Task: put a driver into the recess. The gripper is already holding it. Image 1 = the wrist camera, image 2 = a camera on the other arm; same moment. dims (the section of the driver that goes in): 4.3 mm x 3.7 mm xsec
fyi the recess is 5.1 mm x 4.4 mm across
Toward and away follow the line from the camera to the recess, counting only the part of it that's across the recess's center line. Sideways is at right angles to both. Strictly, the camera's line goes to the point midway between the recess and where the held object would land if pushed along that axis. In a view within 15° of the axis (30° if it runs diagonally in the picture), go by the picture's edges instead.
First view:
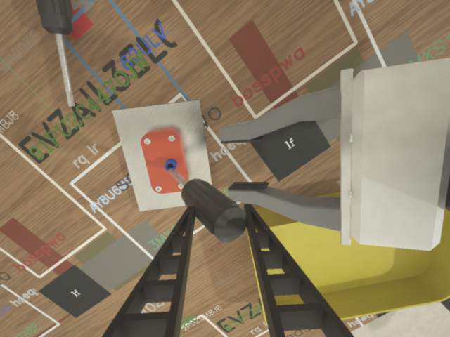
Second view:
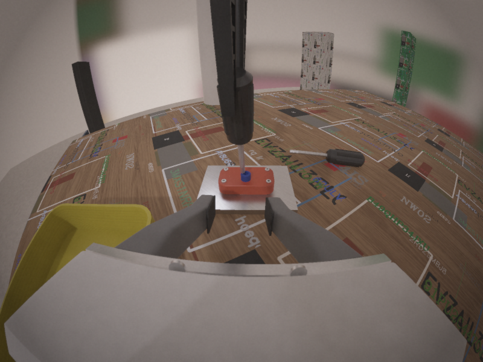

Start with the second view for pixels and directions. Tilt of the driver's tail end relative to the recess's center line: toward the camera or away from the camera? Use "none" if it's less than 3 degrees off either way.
toward
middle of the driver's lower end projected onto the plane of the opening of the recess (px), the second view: (242, 173)
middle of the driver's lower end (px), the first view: (170, 170)
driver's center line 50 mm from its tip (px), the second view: (239, 133)
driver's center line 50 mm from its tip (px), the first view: (196, 193)

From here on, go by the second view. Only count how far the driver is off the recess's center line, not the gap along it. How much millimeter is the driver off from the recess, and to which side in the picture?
2.5 mm to the left
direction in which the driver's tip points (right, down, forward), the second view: [0.05, 0.44, 0.89]

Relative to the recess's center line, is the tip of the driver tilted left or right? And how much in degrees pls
right, 1 degree
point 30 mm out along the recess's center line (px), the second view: (245, 141)
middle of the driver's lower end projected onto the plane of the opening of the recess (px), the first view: (171, 169)
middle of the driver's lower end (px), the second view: (242, 171)
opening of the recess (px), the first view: (170, 166)

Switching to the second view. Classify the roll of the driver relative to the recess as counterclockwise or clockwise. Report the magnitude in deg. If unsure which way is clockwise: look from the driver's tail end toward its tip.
Unclear from this view: probably between 31 degrees clockwise and 11 degrees counterclockwise. A closer look or another angle would help.
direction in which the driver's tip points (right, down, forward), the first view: [-0.48, -0.28, 0.83]
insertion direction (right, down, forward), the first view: [-0.05, -0.37, 0.93]
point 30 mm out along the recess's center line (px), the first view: (162, 182)
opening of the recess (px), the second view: (245, 173)

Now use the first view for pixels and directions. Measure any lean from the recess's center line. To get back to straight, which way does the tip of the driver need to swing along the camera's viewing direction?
Toward the camera
